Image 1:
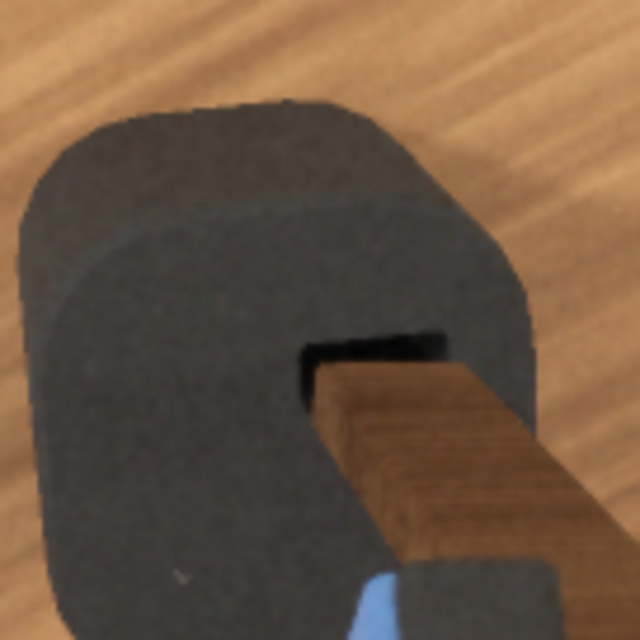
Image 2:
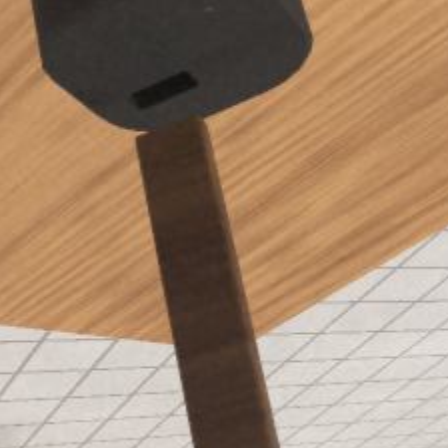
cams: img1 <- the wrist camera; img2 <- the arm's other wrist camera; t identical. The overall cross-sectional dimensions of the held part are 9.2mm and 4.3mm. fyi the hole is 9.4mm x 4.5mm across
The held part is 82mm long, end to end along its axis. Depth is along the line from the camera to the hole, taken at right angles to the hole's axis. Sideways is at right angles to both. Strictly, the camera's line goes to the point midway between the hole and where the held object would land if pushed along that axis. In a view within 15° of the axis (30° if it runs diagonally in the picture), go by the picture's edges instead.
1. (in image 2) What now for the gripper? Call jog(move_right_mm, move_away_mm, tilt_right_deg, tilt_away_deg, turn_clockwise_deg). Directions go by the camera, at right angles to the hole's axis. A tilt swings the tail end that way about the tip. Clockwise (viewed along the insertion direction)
jog(0.0, 0.0, 1, -2, -5)

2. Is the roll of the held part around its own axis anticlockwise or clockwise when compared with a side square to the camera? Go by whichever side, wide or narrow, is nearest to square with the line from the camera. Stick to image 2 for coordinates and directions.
anticlockwise

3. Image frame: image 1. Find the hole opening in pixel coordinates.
(374, 373)

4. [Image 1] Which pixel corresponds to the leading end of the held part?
(390, 398)

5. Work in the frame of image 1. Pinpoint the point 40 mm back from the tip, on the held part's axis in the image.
(539, 584)

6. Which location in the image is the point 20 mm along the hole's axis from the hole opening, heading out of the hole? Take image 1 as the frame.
(426, 458)

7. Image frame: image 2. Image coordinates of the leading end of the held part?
(171, 132)

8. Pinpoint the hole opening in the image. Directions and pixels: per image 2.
(162, 91)

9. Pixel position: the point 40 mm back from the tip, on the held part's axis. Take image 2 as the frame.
(233, 429)

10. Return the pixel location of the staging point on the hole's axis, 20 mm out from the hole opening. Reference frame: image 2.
(191, 222)

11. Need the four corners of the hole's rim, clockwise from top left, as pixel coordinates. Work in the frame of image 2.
(123, 97), (185, 70), (200, 84), (139, 111)

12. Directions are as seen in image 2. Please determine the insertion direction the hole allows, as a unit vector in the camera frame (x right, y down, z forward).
[-0.22, -0.85, 0.48]

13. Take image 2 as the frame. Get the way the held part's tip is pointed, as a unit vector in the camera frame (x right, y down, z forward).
[-0.21, -0.87, 0.45]

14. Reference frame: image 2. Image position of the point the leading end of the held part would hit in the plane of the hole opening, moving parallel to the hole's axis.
(162, 91)

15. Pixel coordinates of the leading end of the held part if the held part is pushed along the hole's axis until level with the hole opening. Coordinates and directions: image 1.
(375, 372)
